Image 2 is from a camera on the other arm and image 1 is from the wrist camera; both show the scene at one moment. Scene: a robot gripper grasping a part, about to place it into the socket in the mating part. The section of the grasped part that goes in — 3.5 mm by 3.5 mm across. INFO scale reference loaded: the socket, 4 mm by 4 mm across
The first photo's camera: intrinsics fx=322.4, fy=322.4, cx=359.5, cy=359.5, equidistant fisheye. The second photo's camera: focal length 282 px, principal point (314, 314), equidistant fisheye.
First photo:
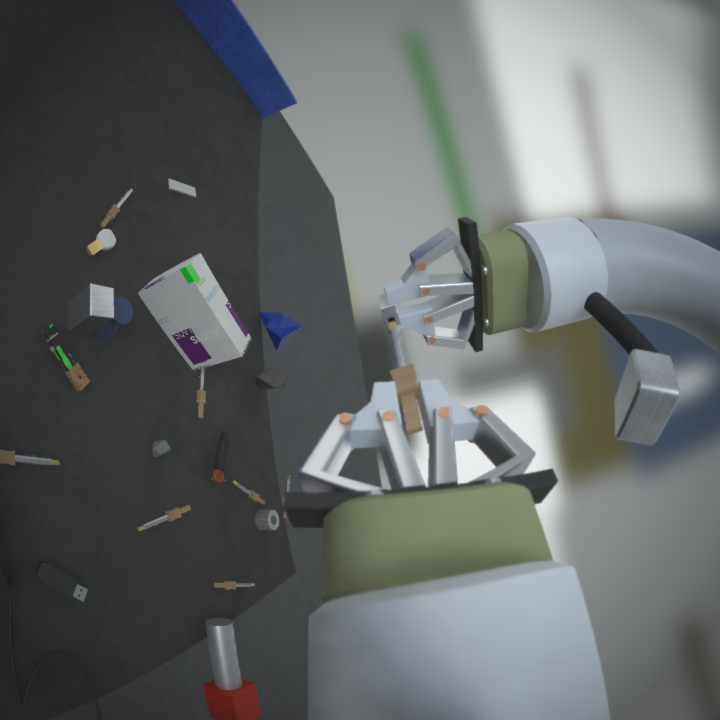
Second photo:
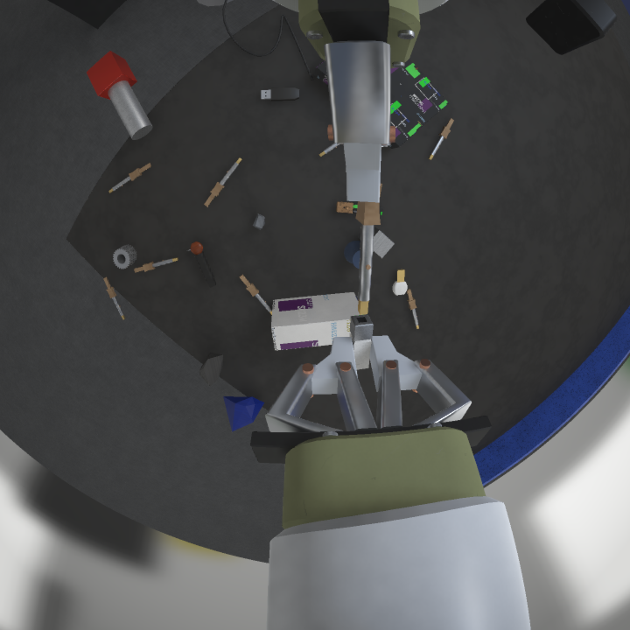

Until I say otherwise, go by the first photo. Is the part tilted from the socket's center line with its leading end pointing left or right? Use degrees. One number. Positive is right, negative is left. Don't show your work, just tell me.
0
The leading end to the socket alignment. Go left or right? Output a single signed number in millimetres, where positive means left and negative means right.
0.1
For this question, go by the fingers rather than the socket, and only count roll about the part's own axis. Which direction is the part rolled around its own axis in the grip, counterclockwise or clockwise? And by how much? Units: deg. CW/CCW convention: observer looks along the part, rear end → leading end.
Can't tell exactly from this view: probably between 11 deg clockwise and 25 deg counterclockwise. I'd look again from closer, or from another side.
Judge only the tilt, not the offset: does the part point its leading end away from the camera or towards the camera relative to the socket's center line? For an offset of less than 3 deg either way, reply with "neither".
neither
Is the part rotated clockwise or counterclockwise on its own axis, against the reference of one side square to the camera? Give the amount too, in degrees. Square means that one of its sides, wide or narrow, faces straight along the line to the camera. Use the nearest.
Can't tell exactly from this view: probably between 0 deg and 43 deg counterclockwise. I'd look again from closer, or from another side.
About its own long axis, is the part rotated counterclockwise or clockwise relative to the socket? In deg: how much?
Hard to tell from this view: somewhere between 31 deg clockwise and 6 deg counterclockwise. I'd look again from closer, or from another side.
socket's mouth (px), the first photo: (391, 320)
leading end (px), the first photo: (392, 324)
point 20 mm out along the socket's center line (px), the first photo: (396, 341)
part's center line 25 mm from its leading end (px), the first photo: (398, 351)
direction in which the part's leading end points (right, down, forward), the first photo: [-0.03, -0.61, 0.79]
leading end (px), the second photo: (362, 312)
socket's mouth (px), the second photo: (361, 319)
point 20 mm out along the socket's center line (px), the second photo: (364, 279)
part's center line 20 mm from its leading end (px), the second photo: (365, 270)
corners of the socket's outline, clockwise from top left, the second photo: (356, 317), (364, 316), (367, 321), (358, 322)
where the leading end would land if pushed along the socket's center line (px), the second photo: (362, 319)
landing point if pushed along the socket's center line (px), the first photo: (391, 320)
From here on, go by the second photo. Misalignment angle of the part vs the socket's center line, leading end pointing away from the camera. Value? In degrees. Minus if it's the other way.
0
